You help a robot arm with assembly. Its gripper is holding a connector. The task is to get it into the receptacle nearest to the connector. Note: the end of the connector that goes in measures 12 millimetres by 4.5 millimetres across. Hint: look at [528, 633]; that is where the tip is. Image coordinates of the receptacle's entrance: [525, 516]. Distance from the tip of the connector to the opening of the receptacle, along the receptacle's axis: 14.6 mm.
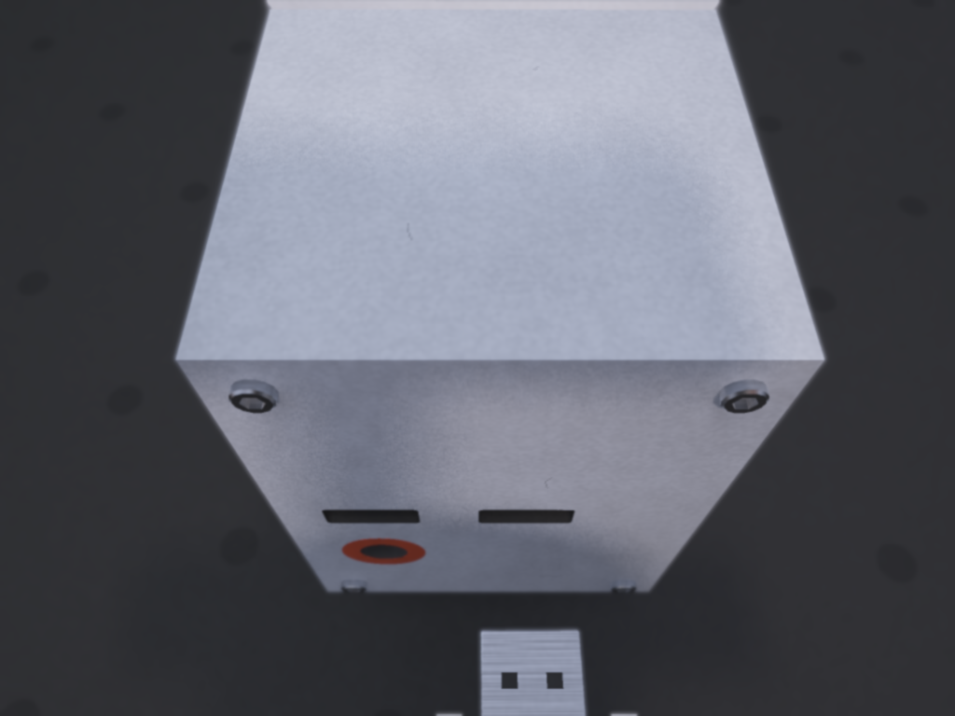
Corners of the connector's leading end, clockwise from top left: [480, 629], [579, 629], [575, 637], [480, 637]
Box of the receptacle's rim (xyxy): [478, 509, 575, 523]
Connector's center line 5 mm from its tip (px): [530, 677]
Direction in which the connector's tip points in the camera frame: [-0.01, -0.84, 0.54]
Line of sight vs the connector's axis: 78°
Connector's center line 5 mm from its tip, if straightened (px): [530, 677]
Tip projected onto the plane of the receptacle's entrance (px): [524, 519]

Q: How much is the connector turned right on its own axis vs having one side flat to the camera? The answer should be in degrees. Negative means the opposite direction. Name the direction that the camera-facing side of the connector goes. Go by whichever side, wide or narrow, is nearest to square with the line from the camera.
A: +4

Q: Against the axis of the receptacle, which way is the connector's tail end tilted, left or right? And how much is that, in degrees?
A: 0°

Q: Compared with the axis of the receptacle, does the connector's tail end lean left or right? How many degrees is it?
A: 0°

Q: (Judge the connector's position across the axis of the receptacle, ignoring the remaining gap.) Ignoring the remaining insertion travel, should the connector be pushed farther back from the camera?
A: No.
